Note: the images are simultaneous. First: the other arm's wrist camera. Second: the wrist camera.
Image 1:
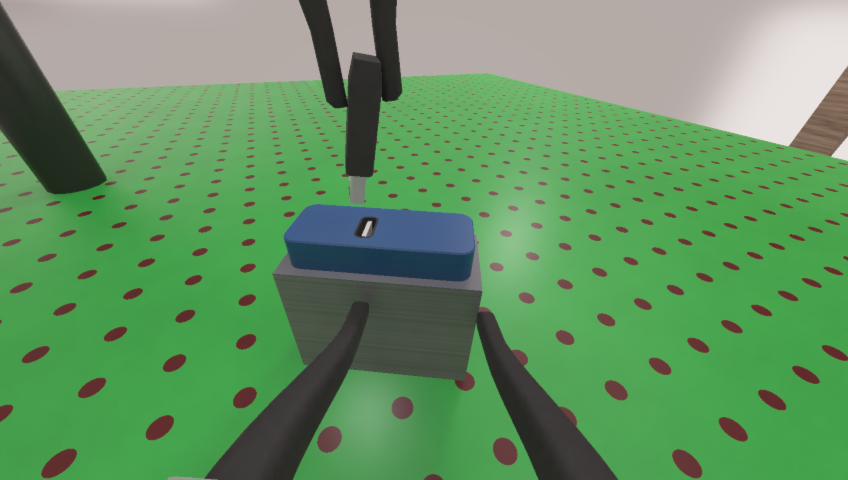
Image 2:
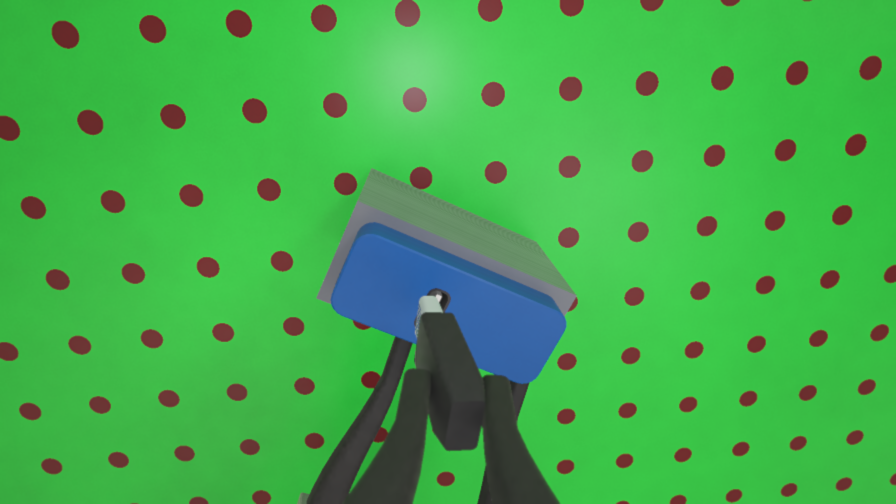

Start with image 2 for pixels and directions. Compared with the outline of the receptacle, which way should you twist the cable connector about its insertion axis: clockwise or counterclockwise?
Twist it clockwise.

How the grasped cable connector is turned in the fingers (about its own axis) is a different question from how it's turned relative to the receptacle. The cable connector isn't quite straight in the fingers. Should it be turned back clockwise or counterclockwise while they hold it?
It should be turned back counterclockwise, 4 degrees.

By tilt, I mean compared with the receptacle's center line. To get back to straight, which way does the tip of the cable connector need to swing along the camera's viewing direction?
Away from the camera

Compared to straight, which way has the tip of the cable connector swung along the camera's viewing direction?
Toward the camera

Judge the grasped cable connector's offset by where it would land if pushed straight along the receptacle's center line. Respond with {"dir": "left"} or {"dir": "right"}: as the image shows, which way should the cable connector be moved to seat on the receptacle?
{"dir": "right"}

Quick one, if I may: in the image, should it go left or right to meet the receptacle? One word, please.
right

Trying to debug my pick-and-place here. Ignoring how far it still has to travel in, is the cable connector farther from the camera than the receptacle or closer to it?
Closer

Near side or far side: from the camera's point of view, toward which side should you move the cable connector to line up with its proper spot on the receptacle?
Far side

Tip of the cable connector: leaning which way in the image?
Left
